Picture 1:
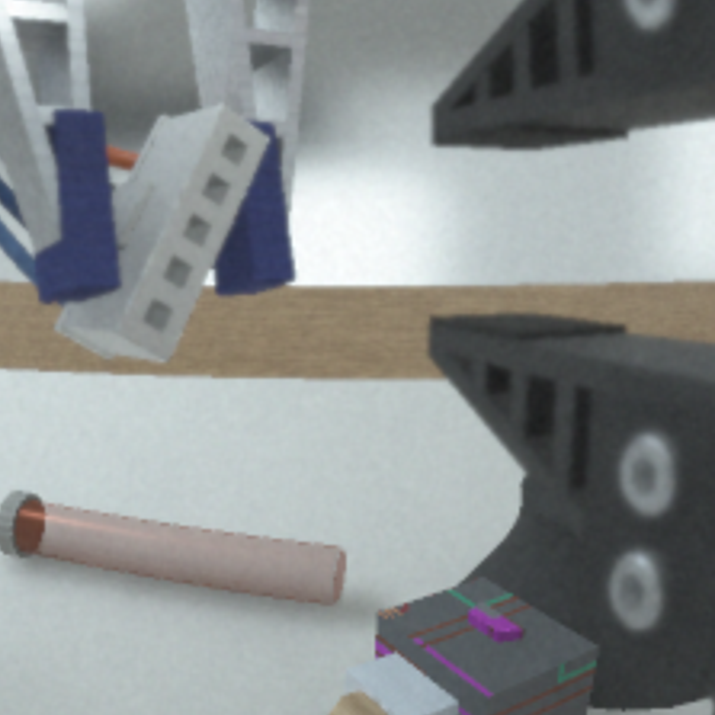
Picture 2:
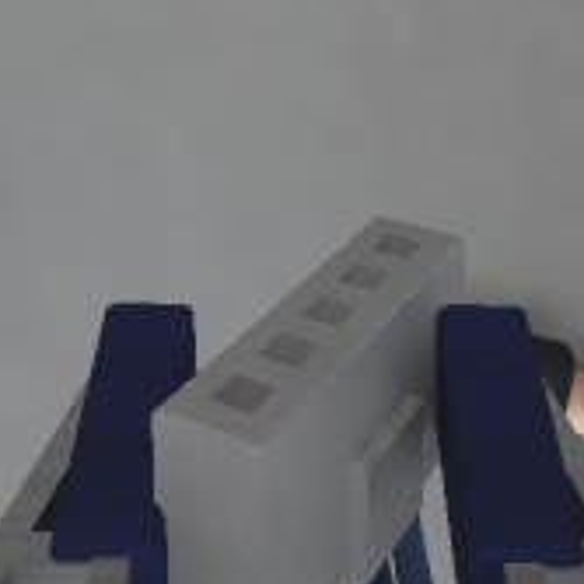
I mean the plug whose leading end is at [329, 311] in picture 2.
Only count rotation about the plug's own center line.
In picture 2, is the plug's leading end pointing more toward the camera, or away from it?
Toward

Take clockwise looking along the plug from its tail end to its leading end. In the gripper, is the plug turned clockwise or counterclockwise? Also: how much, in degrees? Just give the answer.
30 deg counterclockwise
